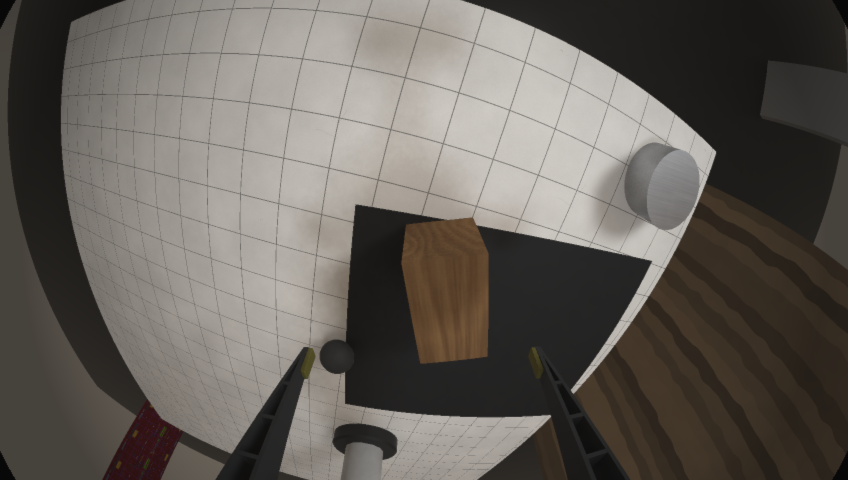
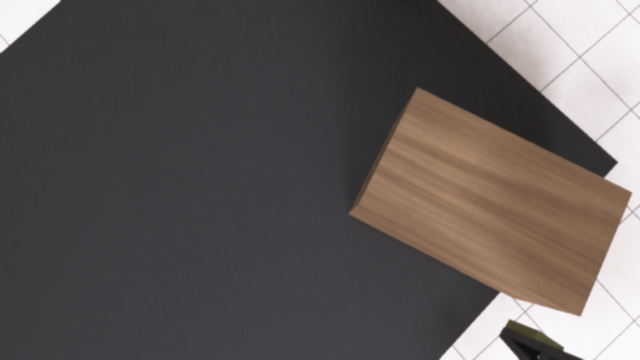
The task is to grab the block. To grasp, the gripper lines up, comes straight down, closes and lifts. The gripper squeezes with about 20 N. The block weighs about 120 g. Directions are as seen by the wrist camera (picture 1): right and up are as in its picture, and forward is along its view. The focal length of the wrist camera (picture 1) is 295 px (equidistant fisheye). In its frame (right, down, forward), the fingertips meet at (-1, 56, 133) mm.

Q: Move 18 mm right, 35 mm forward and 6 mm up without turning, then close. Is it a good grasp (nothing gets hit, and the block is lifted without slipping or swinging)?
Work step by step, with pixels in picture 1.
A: Open fingertips: (362, 323) and (537, 320)
Their height above the table: 60 mm
Way in: clear.
Between the pads: nothing. They close 7 mm short of it.
Answer: No.

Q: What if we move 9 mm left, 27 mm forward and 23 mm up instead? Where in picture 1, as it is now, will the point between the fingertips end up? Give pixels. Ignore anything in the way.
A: (405, 299)
